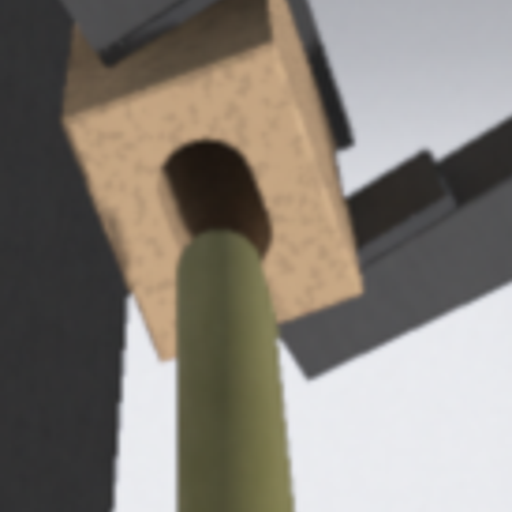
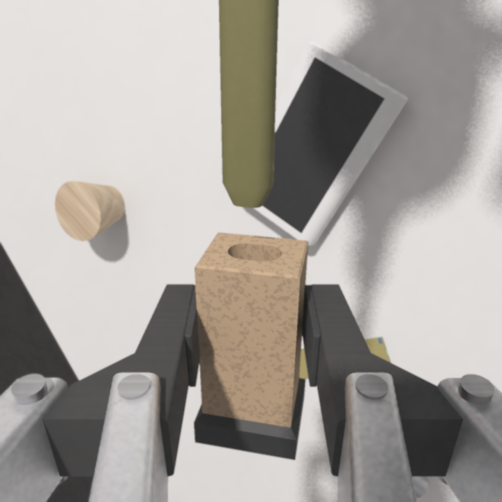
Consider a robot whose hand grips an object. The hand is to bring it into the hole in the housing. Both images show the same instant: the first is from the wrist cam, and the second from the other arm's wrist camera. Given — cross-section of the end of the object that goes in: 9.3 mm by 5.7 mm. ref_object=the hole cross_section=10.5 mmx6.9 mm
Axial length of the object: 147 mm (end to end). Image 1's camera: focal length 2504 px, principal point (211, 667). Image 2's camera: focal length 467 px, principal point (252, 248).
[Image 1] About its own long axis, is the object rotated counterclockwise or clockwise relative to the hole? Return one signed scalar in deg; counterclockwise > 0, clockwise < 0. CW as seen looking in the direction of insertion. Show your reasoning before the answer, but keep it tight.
Across its leading end, its midline runs from (201, 283) to (249, 269)
Matched to the hole, that would run from (201, 284) to (249, 267)
So it's rolled about 4° clockwise
So: -4
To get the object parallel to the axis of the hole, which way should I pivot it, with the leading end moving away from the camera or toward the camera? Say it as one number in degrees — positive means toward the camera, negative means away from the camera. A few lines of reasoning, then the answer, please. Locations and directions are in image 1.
Leading end at (225, 276)
30 mm back along its center line: (235, 461)
If it were straight, that would be at (235, 461)
The difference has a component of 0.0 px toward the camera
At about 16.19 px/mm, that's 0.0 / 16.19 = 0.0 mm
Its tail end leans asin(0.0 / 30) = 0° that way
So: 0
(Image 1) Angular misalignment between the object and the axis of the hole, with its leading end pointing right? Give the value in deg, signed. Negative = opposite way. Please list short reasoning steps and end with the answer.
Leading end at (225, 276)
30 mm back along its center line: (235, 461)
If it were straight, that would be at (235, 461)
The difference has a component of 0.0 px left
At about 17.59 px/mm, that's 0.0 / 17.59 = 0.0 mm
Its tail end leans asin(0.0 / 30) = 0° that way
So: 0
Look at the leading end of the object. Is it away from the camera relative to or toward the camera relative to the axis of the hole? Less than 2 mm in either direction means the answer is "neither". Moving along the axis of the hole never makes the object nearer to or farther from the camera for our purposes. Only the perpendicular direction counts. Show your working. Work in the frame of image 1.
Image 1: leading end at (225, 276), hole at (215, 210)
Image 2: leading end at (247, 204), hole at (254, 252)
Let g be the gap along the axis, d the offset away from image 1's camera, and s the offset to the right in image 1
s ≈ 0.5 mm
In image 1 it looks 4.4 mm out along the axis: 0.32 g + 0.95 d = 4.4
In image 2 it looks 8.8 mm out along the axis: 0.89 g + 0.21 d - 0.39 s = 8.8
Solving: g = 9.8 mm, d = 1.3 mm
So: neither
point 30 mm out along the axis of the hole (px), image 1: (222, 374)
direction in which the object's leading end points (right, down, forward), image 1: [-0.01, -0.48, 0.87]
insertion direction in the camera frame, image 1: [-0.01, -0.48, 0.87]
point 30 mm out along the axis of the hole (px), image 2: (256, 88)
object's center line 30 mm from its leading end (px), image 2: (248, 22)
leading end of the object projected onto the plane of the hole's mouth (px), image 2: (247, 251)
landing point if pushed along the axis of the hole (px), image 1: (222, 228)
